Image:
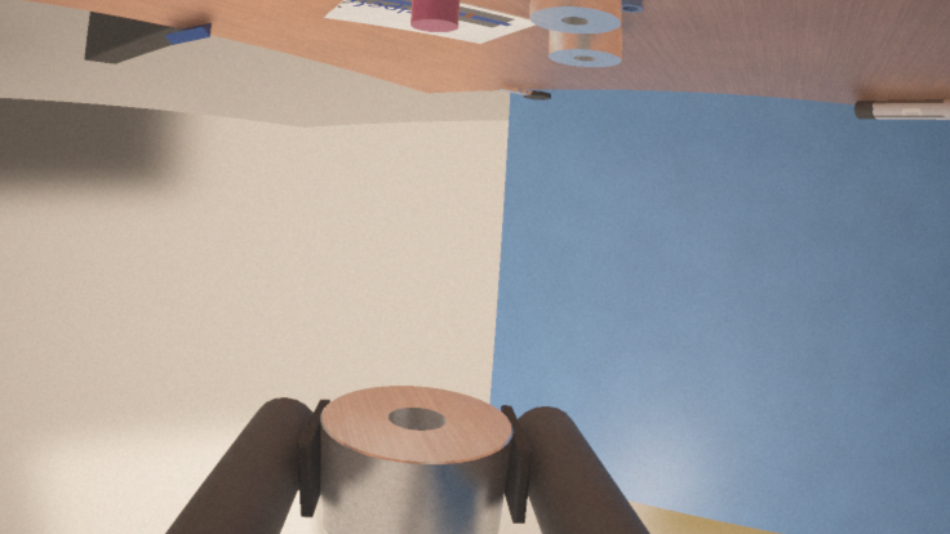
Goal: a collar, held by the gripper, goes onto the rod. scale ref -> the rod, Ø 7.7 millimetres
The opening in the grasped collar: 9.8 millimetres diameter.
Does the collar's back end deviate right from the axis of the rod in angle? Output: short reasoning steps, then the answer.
Leading end at (417, 418)
10 mm back along its center line: (413, 470)
If it were straight, that would be at (415, 471)
The difference has a component of 1.7 px left
At about 5.76 px/mm, that's 1.7 / 5.76 = 0.3 mm
Its back end leans asin(0.3 / 10) = 2° that way, so its leading end points right
Answer: no
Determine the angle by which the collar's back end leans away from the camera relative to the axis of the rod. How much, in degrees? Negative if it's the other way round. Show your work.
Leading end at (417, 418)
10 mm back along its center line: (413, 470)
If it were straight, that would be at (415, 471)
The difference has a component of 1.0 px away from the camera
At about 2.46 px/mm, that's 1.0 / 2.46 = 0.4 mm
Its back end leans asin(0.4 / 10) = 2° that way, so its leading end points toward the camera
Answer: 2
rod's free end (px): (434, 26)
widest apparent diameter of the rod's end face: 48 px
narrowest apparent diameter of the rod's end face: 13 px
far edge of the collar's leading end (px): (418, 385)
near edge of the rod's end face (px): (434, 19)
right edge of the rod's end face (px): (458, 27)
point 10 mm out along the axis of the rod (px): (430, 85)
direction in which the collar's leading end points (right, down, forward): [0.09, -0.97, -0.22]
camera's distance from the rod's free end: 10.1 cm
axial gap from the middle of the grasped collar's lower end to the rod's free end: 64.6 mm
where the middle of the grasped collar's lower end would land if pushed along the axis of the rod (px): (438, 25)
